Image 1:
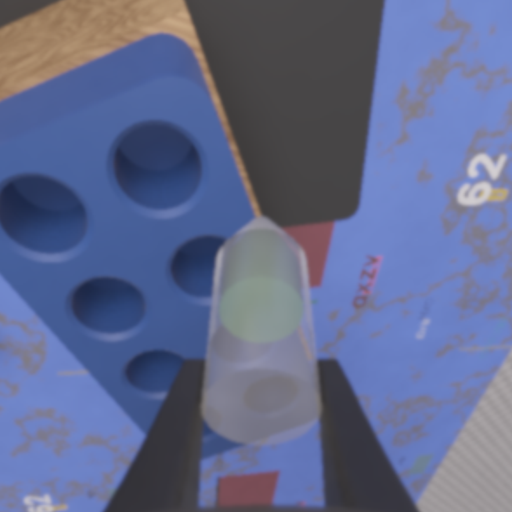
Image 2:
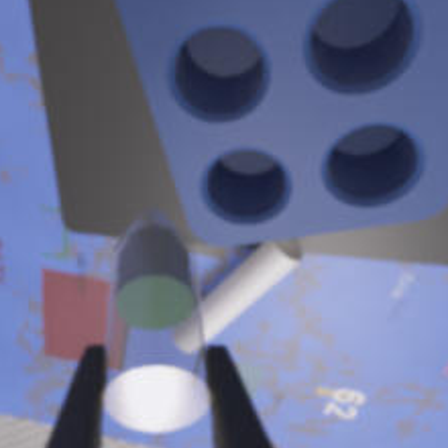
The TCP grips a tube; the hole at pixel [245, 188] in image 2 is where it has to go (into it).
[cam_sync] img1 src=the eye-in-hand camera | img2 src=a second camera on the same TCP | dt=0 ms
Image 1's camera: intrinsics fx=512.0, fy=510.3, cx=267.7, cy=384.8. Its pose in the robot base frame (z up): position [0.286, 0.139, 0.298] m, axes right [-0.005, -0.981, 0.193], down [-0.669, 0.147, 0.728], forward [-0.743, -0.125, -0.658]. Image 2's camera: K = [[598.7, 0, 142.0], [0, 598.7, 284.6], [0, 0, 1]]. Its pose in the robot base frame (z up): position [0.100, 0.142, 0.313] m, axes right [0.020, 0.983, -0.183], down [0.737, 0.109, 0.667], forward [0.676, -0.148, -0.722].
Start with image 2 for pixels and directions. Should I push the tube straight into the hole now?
Not yet. Tilt the tube's back end 11 degrees left, pivoting on its leading end. Move the tube 27 mm right and 2 mm farther from the camera. Then push it straight in.
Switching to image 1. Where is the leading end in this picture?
(261, 225)
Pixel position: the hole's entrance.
(158, 172)
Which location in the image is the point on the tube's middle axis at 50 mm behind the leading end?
(261, 345)
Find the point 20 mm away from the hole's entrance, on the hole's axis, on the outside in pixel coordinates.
(162, 204)
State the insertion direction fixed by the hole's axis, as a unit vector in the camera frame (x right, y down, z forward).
[-0.19, -0.73, 0.66]
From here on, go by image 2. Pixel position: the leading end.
(152, 215)
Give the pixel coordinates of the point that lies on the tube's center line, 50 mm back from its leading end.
(155, 337)
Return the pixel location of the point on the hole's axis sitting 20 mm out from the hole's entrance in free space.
(241, 223)
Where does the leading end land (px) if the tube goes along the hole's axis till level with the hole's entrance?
(166, 167)
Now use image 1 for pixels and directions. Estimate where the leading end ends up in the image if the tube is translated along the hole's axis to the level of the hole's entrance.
(245, 181)
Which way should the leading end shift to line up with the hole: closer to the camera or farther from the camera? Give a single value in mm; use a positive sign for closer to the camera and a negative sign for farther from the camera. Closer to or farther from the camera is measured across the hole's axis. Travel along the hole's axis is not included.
+9
